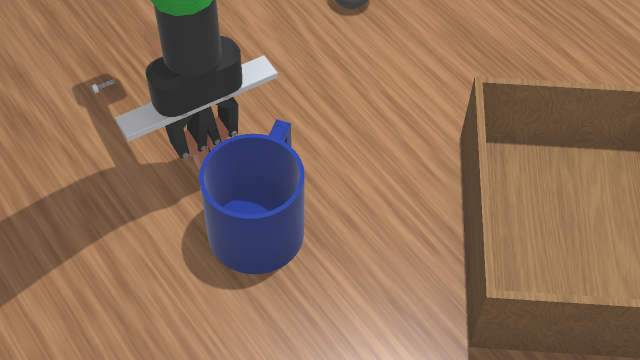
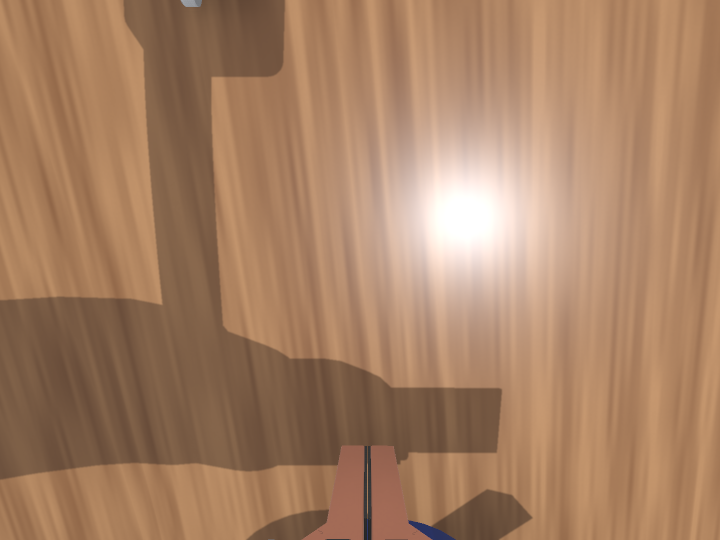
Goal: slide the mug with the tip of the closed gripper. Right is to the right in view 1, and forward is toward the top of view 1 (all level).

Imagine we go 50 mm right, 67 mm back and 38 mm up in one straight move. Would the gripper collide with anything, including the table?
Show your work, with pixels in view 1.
Path of the gripper's tip: (208, 165) to (264, 208)
Height above the table: 14 mm to 52 mm
After 22 mm, a finger hits the mug at (237, 150).
Answer: Yes
